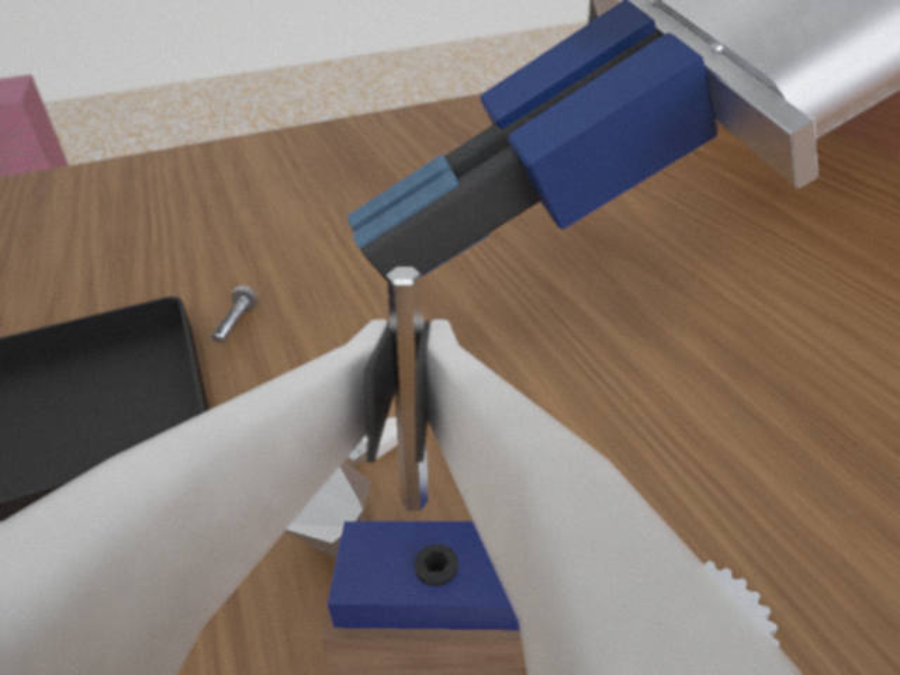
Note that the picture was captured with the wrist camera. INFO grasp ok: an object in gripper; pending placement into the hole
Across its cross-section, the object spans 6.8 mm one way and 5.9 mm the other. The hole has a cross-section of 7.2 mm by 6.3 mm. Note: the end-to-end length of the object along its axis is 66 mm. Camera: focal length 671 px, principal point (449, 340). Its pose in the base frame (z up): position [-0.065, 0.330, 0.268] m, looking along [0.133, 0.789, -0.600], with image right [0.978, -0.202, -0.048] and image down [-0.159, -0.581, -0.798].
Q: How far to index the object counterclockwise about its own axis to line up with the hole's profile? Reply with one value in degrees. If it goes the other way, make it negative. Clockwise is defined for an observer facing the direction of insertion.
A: -2
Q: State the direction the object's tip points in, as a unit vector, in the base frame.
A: [-0.05, -0.01, -1.00]
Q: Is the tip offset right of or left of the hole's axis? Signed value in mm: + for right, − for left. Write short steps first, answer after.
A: Tip at (414, 502), hole at (436, 561)
Gap along the axis ≈ 27.5 mm
Pushed straight in, it lands at (422, 567)
Its miss has a component of 14.2 px left
Scale that way ≈ 3.61 px/mm
Offset = 14.2 / 3.61 = 3.9 mm
=> -3.9
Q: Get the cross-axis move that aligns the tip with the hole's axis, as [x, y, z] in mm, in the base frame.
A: [4.0, 1.0, 0.0]
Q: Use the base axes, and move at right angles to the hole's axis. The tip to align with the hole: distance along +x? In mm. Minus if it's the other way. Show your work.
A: Move right ≈ 3.9 mm, along [1.00, -0.08, 0.00]
Move farther from the camera ≈ 1.3 mm, along [0.08, 1.00, 0.00]
x: 3.9 × 1.0 + 1.3 × 0.08 = 4.0 mm
=> +4.0
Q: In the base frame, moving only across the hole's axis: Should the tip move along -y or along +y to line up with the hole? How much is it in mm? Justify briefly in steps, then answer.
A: Move right ≈ 3.9 mm, along [1.00, -0.08, 0.00]
Move farther from the camera ≈ 1.3 mm, along [0.08, 1.00, 0.00]
y: 3.9 × -0.08 + 1.3 × 1.0 = 1.0 mm
=> 1.0 mm +y
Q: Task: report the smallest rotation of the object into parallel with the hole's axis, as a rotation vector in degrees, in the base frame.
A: [0, -3, 0]
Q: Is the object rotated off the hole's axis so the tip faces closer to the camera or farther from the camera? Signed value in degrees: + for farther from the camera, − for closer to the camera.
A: -1
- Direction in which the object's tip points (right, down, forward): [0.00, 0.81, 0.59]
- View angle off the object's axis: 41 degrees
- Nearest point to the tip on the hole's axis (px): (429, 496)
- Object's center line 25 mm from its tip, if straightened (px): (405, 431)
